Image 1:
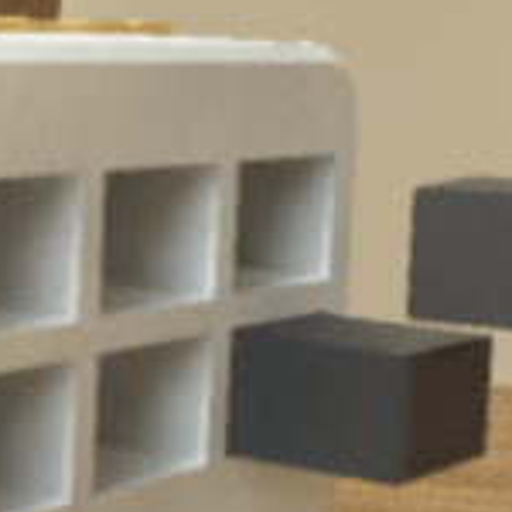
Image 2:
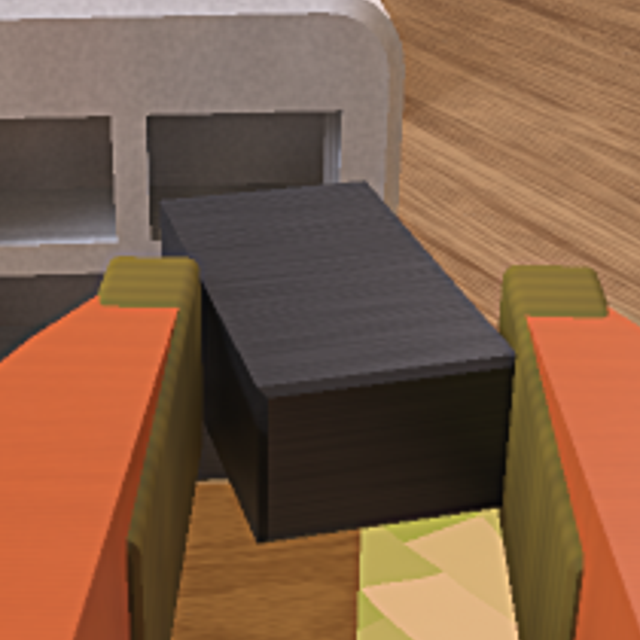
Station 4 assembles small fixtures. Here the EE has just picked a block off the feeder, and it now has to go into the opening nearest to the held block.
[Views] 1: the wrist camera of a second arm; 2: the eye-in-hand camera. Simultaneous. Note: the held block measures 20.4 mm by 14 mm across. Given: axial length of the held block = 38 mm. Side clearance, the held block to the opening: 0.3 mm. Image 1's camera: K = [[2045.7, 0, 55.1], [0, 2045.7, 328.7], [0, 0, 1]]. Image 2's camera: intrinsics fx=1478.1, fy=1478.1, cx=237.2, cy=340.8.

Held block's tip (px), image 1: [435, 244]
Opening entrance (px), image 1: [285, 222]
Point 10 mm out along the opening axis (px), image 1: [363, 230]
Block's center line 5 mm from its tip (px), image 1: [481, 248]
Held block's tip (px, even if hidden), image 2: [262, 254]
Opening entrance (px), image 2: [244, 177]
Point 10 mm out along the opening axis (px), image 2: [250, 212]
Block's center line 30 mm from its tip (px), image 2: [355, 402]
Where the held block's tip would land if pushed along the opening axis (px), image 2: [250, 184]
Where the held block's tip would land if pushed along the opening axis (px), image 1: [287, 229]
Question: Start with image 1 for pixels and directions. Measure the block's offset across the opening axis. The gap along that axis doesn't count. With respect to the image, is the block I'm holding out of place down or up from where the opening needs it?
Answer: down
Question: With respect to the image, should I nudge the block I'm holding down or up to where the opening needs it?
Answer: up
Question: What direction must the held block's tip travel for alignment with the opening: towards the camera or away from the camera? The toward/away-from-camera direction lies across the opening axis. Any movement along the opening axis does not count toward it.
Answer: Towards
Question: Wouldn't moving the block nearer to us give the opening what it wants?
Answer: Yes
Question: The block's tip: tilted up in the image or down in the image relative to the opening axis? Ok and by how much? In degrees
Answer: Down, 1 deg
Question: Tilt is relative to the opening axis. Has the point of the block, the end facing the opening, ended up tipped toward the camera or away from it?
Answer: Toward the camera
